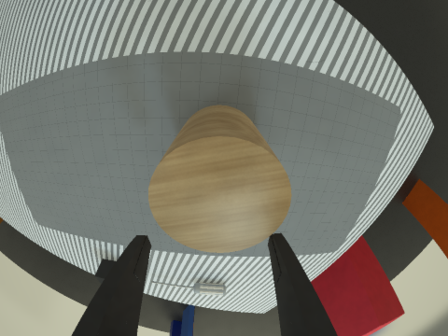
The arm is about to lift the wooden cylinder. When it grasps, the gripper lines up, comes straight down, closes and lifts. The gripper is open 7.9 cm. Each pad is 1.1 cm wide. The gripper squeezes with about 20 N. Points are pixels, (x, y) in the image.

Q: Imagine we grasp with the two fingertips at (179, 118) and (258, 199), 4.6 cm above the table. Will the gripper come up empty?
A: No
